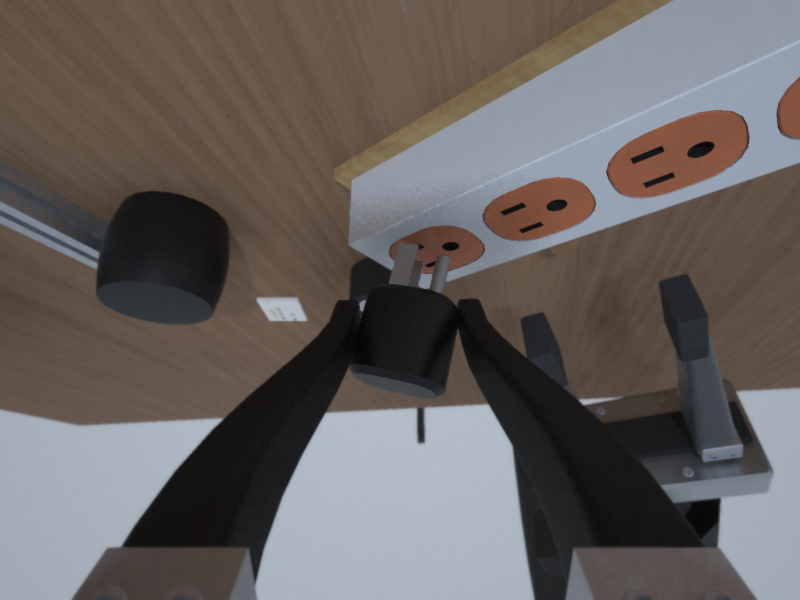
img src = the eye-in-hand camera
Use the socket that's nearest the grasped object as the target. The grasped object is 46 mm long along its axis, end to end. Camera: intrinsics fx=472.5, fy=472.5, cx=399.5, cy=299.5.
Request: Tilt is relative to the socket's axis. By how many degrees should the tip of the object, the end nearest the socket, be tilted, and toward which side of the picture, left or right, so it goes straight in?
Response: 14° to the left
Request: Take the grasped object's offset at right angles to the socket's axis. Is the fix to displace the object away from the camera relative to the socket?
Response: Yes
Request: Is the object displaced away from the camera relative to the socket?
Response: No
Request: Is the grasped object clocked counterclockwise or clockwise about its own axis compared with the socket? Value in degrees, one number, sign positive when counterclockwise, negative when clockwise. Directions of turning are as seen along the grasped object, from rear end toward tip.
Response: -29
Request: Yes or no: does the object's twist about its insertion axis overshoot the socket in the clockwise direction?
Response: Yes
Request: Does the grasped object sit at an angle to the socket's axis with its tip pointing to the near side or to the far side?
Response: near side
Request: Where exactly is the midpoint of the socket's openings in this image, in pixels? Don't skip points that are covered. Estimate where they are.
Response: (436, 251)
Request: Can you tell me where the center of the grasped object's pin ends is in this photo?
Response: (426, 254)
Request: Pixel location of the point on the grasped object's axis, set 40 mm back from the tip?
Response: (399, 369)
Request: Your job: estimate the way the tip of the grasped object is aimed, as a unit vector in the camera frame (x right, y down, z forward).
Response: [0.23, -0.92, 0.32]
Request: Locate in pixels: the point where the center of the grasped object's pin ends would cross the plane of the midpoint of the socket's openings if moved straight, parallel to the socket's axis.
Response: (426, 245)
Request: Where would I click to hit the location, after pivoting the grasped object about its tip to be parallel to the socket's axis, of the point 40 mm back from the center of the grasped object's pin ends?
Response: (430, 369)
